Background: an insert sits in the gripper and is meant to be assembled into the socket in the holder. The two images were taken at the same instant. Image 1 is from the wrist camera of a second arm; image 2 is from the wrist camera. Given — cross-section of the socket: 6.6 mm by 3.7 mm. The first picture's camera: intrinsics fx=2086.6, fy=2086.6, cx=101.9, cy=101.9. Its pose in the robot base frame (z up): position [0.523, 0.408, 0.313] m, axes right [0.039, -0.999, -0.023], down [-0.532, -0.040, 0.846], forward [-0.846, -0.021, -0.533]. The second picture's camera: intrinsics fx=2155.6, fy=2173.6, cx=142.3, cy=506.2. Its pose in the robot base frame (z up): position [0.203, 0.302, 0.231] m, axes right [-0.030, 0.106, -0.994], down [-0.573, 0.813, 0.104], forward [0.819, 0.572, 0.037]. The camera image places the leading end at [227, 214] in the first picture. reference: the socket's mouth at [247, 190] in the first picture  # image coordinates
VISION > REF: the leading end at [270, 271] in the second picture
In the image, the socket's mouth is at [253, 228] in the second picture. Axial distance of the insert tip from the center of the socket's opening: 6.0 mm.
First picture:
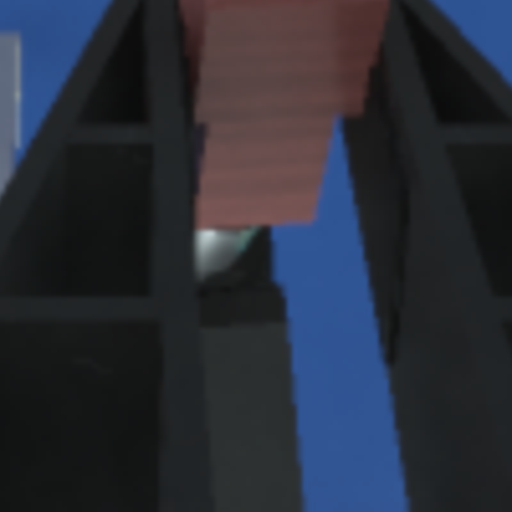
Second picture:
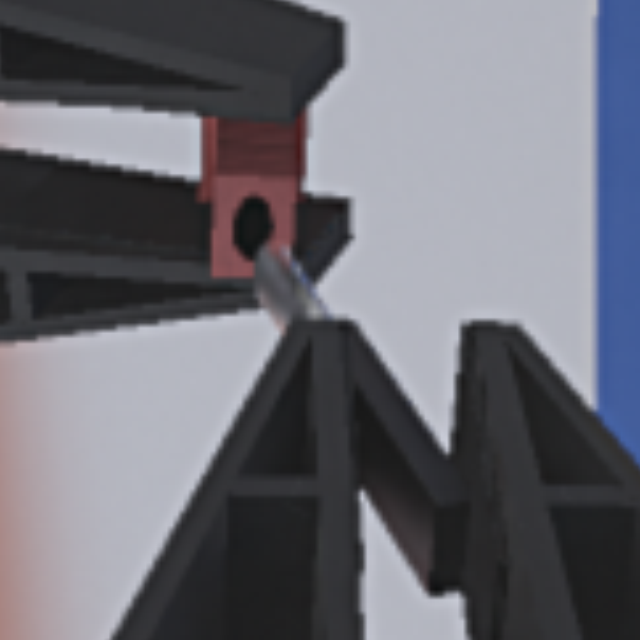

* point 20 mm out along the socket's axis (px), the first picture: [226, 314]
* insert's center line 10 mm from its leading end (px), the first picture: [210, 242]
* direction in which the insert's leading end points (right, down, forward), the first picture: [0.10, -0.30, -0.95]
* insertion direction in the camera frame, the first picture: [0.04, -0.60, -0.80]
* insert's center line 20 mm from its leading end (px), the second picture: [354, 397]
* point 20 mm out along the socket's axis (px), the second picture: [251, 346]
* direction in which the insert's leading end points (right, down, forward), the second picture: [-0.28, -0.58, 0.76]
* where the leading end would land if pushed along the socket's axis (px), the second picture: [270, 237]
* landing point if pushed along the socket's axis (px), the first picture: [234, 175]

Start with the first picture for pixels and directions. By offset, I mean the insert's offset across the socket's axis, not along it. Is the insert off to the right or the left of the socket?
It's off to the left.

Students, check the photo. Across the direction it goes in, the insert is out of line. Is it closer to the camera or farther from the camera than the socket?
Farther

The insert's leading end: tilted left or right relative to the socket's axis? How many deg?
7° right

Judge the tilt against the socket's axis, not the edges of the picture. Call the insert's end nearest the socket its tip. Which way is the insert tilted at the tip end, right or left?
Right

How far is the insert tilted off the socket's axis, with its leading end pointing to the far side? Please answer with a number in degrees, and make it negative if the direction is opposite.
-18

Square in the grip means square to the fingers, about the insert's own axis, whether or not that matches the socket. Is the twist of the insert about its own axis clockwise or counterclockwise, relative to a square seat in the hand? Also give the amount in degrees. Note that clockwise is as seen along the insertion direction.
0°
